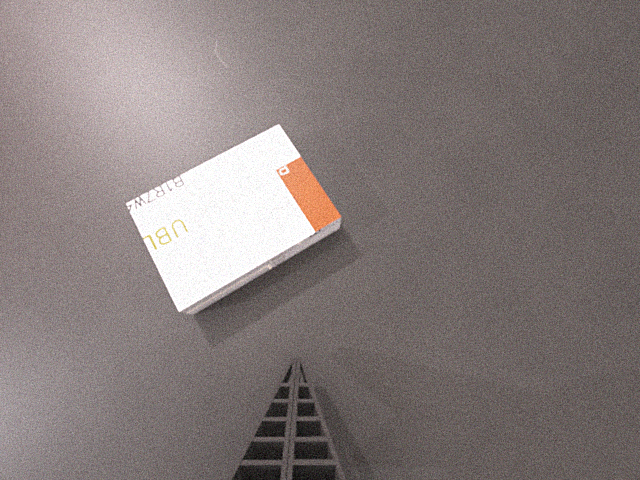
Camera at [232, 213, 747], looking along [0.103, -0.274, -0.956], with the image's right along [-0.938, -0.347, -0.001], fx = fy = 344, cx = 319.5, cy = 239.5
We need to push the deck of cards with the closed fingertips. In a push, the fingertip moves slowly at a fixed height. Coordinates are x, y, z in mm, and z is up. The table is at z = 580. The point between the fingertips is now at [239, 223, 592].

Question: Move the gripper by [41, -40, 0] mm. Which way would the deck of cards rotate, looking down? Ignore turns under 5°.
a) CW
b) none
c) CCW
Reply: b

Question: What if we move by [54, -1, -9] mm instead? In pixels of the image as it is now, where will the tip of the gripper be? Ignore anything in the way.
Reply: [191, 316]
